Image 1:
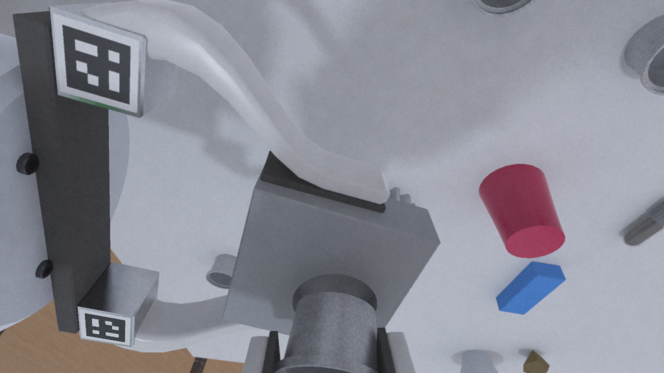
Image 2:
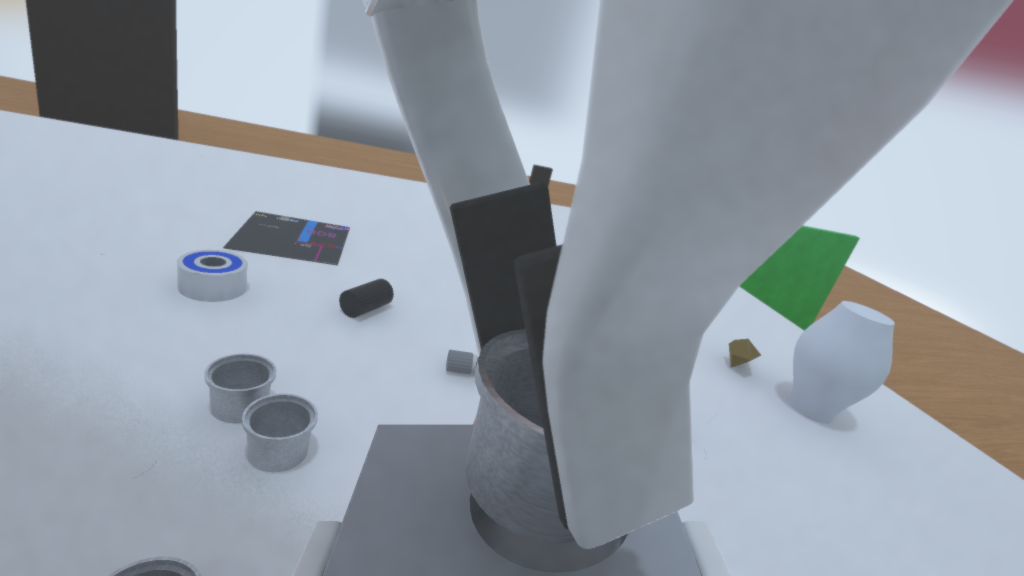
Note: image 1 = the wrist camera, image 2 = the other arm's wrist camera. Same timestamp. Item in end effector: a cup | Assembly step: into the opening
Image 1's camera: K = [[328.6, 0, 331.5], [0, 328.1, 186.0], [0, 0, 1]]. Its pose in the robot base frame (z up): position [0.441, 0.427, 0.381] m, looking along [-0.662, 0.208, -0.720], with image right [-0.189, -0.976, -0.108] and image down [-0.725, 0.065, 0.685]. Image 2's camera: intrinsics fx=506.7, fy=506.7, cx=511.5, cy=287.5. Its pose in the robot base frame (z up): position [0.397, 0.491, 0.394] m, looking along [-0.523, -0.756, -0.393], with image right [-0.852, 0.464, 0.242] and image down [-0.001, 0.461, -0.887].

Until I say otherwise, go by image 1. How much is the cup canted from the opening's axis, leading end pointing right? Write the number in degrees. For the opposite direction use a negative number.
5
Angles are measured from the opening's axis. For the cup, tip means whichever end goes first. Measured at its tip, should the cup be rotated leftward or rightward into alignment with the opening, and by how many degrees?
Leftward, 5°
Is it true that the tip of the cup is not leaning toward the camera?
No
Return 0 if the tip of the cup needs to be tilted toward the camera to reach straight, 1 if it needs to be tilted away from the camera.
1
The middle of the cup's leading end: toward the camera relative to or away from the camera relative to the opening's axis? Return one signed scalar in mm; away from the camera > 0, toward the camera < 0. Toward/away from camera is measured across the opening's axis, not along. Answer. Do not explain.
-2.1
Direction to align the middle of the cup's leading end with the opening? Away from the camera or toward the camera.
Away
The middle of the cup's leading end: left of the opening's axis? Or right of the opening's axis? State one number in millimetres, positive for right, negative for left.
0.5
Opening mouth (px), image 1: [334, 304]
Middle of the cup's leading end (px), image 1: [336, 312]
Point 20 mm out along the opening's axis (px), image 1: [332, 371]
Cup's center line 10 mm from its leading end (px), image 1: [331, 348]
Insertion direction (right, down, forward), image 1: [0.03, -0.50, 0.86]
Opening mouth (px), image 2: [550, 498]
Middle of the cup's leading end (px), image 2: [537, 478]
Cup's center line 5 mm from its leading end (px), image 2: [546, 453]
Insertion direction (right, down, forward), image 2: [0.00, 0.92, 0.40]
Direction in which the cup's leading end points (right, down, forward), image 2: [-0.25, 0.88, 0.40]
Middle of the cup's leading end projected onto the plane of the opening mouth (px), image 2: [536, 499]
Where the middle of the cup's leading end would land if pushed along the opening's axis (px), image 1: [336, 300]
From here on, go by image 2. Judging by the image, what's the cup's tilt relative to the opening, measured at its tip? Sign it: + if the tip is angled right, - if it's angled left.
-14°
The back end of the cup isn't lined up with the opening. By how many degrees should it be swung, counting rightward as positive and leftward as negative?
-14°
